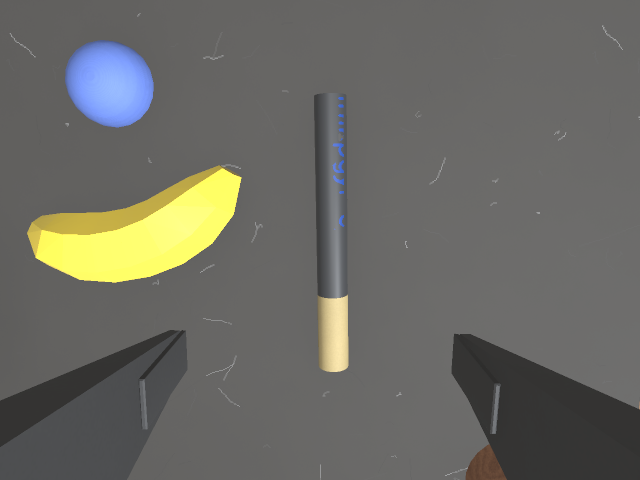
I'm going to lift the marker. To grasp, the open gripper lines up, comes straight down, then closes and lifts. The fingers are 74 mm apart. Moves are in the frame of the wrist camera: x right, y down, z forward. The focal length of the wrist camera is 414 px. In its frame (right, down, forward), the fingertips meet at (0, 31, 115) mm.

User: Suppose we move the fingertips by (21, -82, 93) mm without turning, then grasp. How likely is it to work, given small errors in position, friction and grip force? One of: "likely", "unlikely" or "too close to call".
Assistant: likely

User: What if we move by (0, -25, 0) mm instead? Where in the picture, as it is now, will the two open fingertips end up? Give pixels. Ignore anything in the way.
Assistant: (187, 259) and (452, 263)

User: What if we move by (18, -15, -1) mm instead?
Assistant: (249, 298) and (518, 301)

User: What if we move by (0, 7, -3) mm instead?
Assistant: (183, 379) and (455, 383)

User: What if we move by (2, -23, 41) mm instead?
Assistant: (226, 259) and (422, 261)

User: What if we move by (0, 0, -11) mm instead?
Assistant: (172, 361) and (466, 365)

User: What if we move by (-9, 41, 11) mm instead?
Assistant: (171, 472) and (412, 475)

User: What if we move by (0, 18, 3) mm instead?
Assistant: (190, 411) and (448, 414)
